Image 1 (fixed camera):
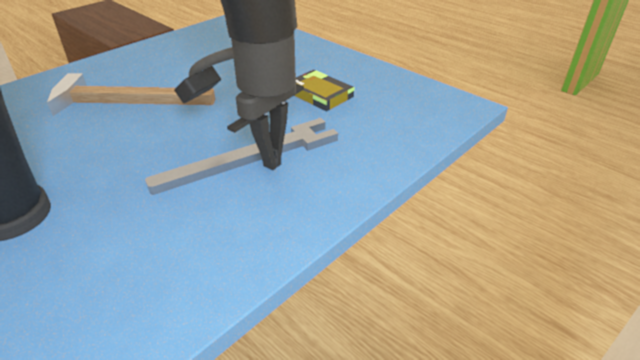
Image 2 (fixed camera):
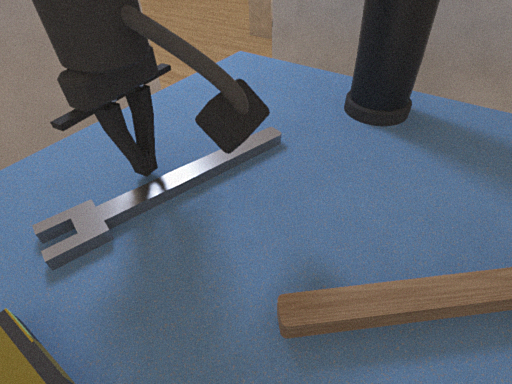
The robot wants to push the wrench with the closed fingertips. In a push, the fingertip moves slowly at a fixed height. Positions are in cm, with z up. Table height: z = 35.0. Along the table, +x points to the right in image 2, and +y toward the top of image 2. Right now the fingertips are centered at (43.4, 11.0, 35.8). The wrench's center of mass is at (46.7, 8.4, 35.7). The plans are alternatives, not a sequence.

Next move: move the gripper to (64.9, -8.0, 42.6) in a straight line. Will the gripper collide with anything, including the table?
Yes

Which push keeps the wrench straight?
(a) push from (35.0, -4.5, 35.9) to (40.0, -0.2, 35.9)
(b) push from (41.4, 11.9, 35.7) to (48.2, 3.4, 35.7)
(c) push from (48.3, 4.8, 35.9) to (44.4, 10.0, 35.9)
(a)

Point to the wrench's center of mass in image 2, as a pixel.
(170, 185)

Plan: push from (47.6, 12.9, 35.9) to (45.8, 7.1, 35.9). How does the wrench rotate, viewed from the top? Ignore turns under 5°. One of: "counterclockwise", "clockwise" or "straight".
straight

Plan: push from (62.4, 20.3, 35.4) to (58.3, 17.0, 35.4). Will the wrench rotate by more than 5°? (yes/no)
no
